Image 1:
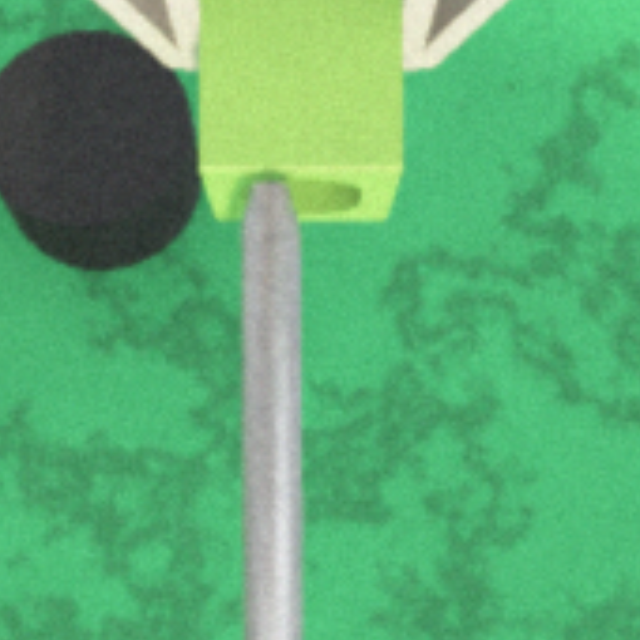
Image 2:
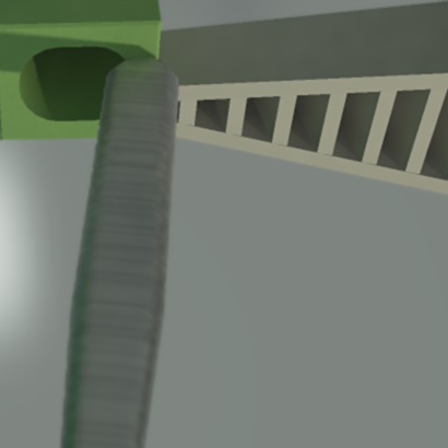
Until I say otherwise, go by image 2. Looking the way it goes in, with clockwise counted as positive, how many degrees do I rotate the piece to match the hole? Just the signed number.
-2.3
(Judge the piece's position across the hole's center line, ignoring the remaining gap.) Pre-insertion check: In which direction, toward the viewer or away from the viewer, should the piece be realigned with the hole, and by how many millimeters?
Away from the viewer, 2.0 mm
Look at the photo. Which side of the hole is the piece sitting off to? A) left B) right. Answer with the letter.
B
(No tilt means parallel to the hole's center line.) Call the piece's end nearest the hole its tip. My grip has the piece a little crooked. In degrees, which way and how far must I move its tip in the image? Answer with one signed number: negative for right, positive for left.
6.7°
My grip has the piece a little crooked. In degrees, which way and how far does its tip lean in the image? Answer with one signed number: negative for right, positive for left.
-6.7°
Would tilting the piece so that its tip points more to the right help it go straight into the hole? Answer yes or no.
no
